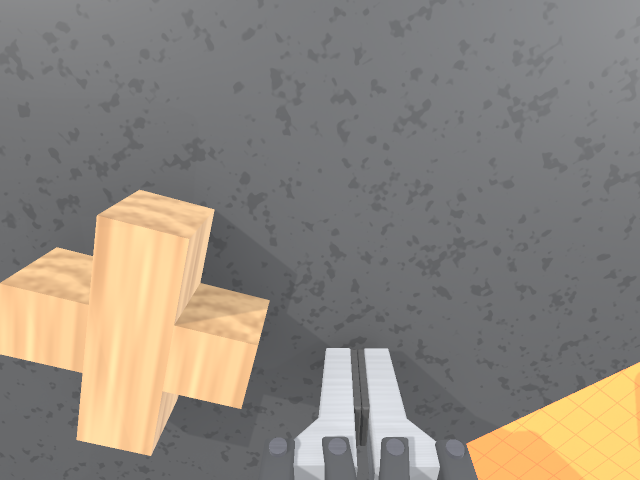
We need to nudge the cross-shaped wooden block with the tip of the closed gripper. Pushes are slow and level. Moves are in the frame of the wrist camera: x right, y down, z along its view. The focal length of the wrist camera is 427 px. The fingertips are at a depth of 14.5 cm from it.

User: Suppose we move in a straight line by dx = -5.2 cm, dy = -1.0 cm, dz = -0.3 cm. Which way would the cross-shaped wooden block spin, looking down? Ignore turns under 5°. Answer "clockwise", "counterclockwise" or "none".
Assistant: clockwise
